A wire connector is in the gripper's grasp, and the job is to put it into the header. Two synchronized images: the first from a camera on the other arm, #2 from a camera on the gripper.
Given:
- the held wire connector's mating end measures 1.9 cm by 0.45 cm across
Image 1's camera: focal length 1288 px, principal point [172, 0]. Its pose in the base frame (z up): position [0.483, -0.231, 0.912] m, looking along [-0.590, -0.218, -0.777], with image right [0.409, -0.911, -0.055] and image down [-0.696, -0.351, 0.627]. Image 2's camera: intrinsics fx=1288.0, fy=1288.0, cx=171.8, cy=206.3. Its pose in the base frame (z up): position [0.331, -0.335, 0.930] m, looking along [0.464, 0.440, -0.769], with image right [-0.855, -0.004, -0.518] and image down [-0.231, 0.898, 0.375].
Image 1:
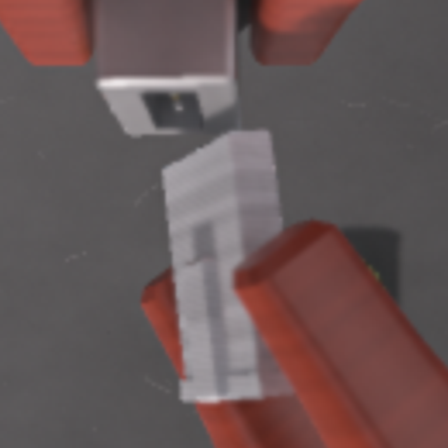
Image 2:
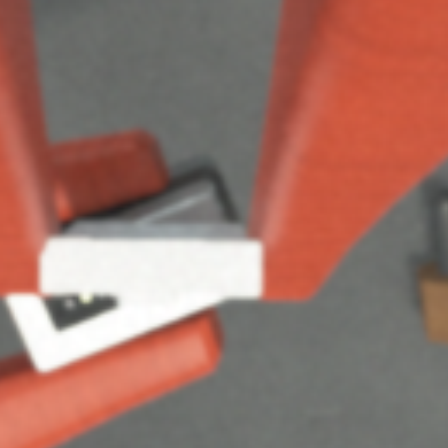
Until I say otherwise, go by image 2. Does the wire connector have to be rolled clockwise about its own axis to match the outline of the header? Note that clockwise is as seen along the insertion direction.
No

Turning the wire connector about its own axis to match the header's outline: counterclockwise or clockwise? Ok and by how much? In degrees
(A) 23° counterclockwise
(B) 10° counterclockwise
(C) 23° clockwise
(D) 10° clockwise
A

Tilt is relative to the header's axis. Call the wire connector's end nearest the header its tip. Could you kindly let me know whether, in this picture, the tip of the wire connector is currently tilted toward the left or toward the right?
The tip is tilted toward the right.

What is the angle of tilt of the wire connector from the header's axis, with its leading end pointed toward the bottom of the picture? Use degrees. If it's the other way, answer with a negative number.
5

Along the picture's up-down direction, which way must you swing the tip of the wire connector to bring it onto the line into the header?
Upward

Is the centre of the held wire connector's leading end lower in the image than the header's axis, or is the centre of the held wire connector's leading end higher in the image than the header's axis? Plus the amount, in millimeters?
Higher, 5.2 mm
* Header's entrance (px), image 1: [175, 111]
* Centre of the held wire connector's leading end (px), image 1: [212, 149]
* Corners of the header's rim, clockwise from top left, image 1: [138, 92], [196, 90], [206, 128], [156, 129]
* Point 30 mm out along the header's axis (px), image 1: [178, 442]
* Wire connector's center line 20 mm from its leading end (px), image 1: [238, 357]
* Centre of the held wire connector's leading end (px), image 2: [159, 243]
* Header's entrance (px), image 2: [125, 283]
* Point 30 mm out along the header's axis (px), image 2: [118, 356]
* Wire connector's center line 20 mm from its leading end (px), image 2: [151, 263]
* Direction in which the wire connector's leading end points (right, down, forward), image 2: [0.03, -0.07, 1.00]
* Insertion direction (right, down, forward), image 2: [-0.02, -0.16, 0.99]
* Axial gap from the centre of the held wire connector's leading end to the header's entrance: 2.8 mm
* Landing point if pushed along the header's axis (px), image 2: [159, 238]
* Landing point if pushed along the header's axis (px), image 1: [212, 121]
